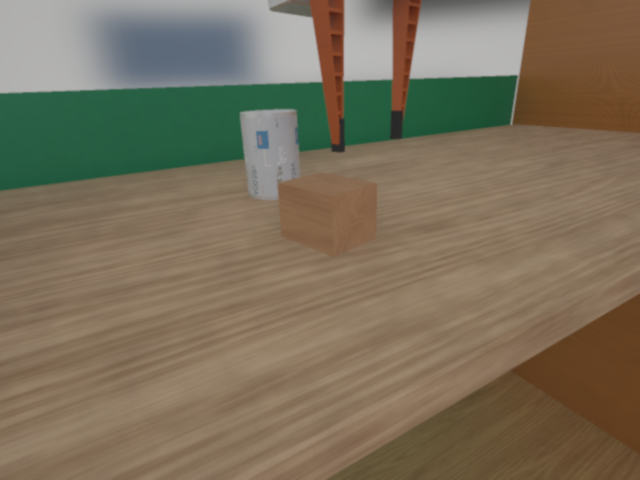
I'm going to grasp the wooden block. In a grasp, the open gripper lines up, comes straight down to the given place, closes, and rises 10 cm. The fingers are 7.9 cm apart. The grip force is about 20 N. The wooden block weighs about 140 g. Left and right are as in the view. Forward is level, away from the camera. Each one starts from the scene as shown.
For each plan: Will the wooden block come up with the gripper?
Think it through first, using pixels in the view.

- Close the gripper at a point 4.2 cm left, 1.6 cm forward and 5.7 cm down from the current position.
Open fingertips: (293, 214) and (348, 194)
Their height above the table: 3.4 cm
Way in: clear.
The fingers overlap it by 2.1 cm from their tips.
Width at the pads: 5.8 cm
Once gripped, the pads press on it about 5° from head-on.
Weight: about 140 g
Center of mass: (327, 210), 0.5 cm horizontally from the middle of where it's gripped
The pads can hold that.
Answer: Yes

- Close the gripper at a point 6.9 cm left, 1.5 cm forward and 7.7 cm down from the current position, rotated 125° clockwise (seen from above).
Open fingertips: (290, 212) and (303, 239)
Their height above the table: 1.4 cm
Way in: clear.
The fingers overlap it by 4.1 cm from their tips.
They meet a corner or a slope.
That's too steep for friction to hold.
Answer: No

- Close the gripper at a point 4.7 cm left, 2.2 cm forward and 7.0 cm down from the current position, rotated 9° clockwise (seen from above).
Open fingertips: (284, 224) and (347, 206)
Their height above the table: 2.1 cm
Way in: clear.
The fingers overlap it by 3.4 cm from their tips.
Width at the pads: 5.9 cm
Once gripped, the pads press on it about 5° from head-on.
Weight: about 140 g
Center of mass: (327, 210), 1.3 cm horizontally from the middle of where it's gripped
The pads can hold that.
Answer: Yes

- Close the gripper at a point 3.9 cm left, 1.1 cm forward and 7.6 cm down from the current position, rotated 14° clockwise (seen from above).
Open fingertips: (291, 233) and (358, 216)
Their height above the table: 1.4 cm
Way in: clear.
The fingers overlap it by 4.1 cm from their tips.
Width at the pads: 5.9 cm
Once gripped, the pads press on it about 10° from head-on.
Weight: about 140 g
Center of mass: (327, 210), 0.2 cm horizontally from the middle of where it's gripped
The pads can hold that.
Answer: Yes

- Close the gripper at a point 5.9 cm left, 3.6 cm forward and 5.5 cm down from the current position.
Open fingertips: (276, 206) and (331, 189)
Their height above the table: 3.5 cm
Way in: clear.
The fingers overlap it by 2.0 cm from their tips.
Width at the pads: 5.8 cm
Once gripped, the pads press on it head-on.
Weight: about 140 g
Center of mass: (327, 210), 3.1 cm horizontally from the middle of where it's gripped
The pads can hold that.
Answer: Yes

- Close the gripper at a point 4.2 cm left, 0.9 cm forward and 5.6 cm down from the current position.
Open fingertips: (292, 216) and (348, 196)
Their height above the table: 3.4 cm
Way in: clear.
The fingers overlap it by 2.1 cm from their tips.
Width at the pads: 5.8 cm
Once gripped, the pads press on it head-on.
Weight: about 140 g
Center of mass: (327, 210), 0.1 cm horizontally from the middle of where it's gripped
The pads can hold that.
Answer: Yes

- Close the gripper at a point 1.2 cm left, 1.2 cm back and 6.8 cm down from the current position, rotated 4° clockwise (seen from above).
Open fingertips: (325, 235) and (383, 212)
Their height above the table: 2.3 cm
Way in: clear.
The fingers overlap it by 3.2 cm from their tips.
Width at the pads: 5.8 cm
Once gripped, the pads press on it head-on.
Weight: about 140 g
Center of mass: (327, 210), 3.7 cm horizontally from the middle of where it's gripped
The pads can hold that.
Answer: Yes
